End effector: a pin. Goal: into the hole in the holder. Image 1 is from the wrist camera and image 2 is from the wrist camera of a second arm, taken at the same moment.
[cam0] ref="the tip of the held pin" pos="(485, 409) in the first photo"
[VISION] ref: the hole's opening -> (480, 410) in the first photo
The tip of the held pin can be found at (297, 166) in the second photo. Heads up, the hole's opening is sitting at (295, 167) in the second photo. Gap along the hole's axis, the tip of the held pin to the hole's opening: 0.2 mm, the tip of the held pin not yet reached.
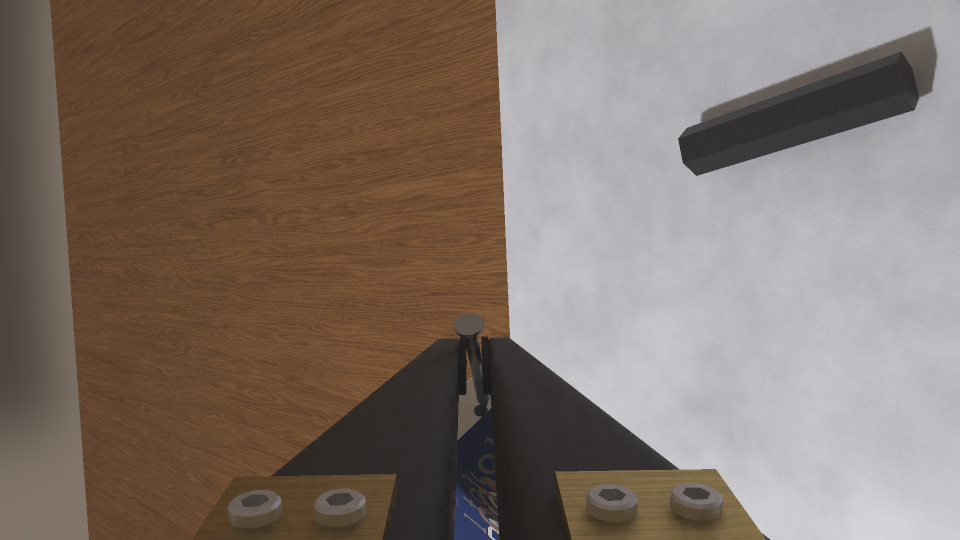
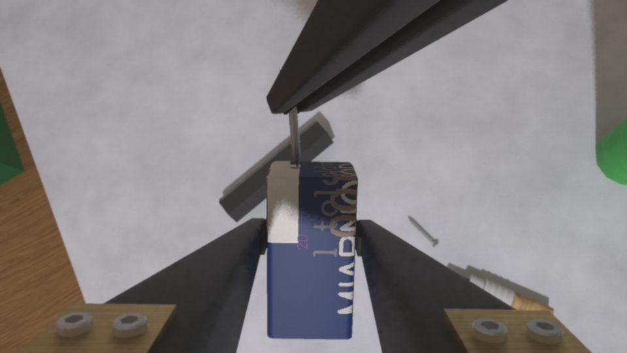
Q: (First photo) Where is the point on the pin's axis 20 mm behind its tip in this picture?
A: (475, 361)
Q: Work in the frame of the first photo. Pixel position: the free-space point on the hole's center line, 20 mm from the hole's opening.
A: (480, 362)
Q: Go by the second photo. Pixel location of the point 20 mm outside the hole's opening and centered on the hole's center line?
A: (296, 110)
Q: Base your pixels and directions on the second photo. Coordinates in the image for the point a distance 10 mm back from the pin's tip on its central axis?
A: (295, 139)
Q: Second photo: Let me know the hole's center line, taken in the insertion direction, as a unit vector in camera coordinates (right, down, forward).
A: [-0.02, 0.97, 0.23]
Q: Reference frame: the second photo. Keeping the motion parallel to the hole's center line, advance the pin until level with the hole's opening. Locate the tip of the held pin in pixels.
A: (297, 167)
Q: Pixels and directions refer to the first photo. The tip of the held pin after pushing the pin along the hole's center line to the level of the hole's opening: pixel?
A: (485, 409)
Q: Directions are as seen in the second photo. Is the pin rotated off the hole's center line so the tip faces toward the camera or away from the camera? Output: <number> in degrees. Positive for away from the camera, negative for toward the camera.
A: 4
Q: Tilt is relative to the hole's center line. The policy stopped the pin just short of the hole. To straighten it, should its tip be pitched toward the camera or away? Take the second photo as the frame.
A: Its tip should be pitched toward the camera.
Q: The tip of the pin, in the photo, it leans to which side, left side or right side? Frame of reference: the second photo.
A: right
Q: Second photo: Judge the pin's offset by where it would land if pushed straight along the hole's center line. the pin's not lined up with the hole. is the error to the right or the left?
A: to the right
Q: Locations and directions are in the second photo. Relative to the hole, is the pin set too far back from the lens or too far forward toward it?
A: Too far back from the lens, 1 mm.
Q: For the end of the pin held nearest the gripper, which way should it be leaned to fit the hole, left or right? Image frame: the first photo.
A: right
